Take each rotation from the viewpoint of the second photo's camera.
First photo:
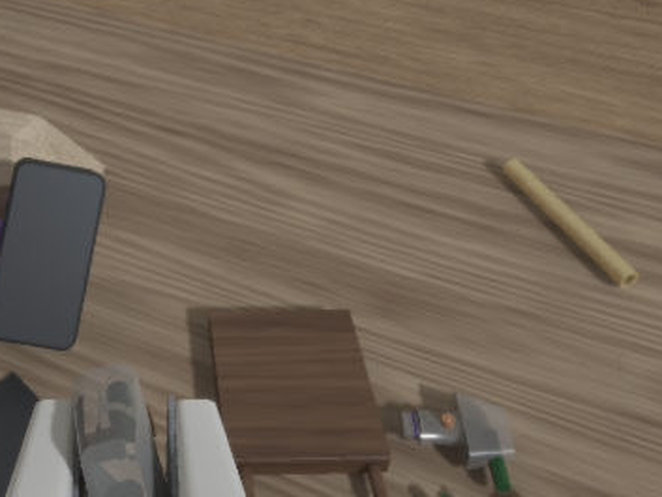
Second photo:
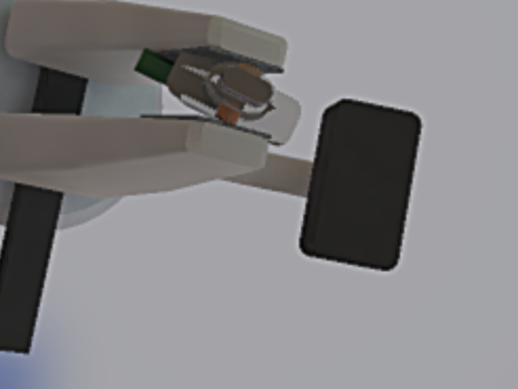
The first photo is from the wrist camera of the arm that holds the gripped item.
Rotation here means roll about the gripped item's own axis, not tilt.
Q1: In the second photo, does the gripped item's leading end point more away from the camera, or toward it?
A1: Toward
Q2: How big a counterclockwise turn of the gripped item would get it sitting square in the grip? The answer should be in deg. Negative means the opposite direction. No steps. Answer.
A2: 15
